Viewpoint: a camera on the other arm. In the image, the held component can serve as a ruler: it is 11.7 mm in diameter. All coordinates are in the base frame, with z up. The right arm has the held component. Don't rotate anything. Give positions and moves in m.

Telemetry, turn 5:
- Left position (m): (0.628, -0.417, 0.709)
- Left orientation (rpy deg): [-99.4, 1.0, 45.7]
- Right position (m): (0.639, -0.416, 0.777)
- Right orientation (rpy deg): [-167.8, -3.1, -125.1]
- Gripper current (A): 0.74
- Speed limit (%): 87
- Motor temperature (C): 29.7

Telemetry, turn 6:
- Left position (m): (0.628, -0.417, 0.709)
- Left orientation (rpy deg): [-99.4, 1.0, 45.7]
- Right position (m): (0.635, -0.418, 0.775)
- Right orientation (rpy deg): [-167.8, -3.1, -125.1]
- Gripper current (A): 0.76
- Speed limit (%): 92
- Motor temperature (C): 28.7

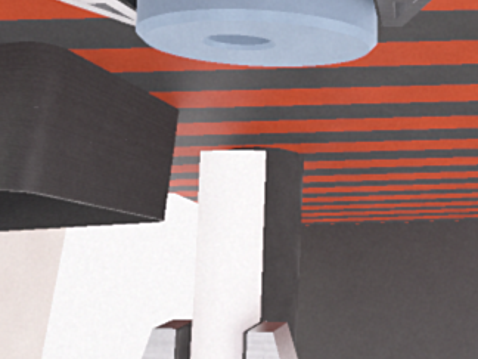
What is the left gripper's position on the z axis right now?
0.709
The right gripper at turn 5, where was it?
(0.639, -0.416, 0.777)
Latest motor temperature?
28.7 C
